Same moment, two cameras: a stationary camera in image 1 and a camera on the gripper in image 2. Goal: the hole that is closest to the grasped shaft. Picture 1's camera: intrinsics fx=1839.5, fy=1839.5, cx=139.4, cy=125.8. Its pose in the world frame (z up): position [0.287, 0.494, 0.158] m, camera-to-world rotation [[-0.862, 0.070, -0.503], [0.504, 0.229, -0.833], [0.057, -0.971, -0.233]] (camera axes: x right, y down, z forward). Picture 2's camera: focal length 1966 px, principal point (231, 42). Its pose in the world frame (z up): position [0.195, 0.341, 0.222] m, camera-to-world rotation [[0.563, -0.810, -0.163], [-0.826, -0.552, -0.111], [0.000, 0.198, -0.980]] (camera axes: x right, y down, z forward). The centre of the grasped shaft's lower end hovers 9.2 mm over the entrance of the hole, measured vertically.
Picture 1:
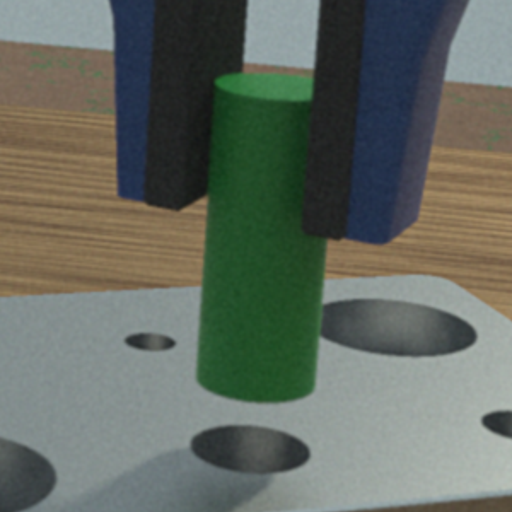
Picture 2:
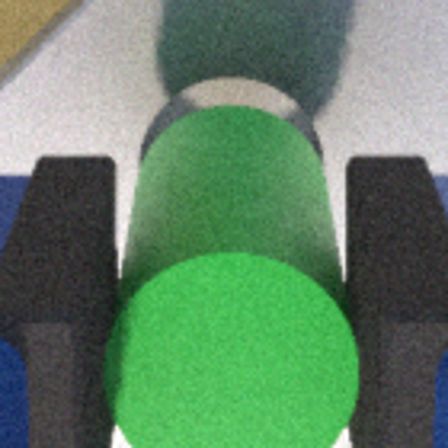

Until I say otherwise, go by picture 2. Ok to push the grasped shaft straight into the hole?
Yes. It's lined up and straight, so push it straight in.
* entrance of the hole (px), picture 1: (250, 448)
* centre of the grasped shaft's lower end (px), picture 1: (255, 380)
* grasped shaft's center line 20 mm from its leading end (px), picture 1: (267, 227)
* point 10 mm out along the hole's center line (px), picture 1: (256, 374)
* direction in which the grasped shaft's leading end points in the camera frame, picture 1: [-0.06, 0.97, 0.23]
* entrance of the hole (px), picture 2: (231, 168)
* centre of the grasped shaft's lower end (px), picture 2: (231, 198)
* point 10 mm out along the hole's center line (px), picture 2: (231, 201)
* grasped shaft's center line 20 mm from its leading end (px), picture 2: (231, 279)
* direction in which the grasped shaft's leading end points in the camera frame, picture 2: [0.00, -0.20, 0.98]
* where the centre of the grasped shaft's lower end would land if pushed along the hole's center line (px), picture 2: (231, 168)
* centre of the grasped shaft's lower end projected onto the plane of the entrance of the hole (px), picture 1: (250, 448)
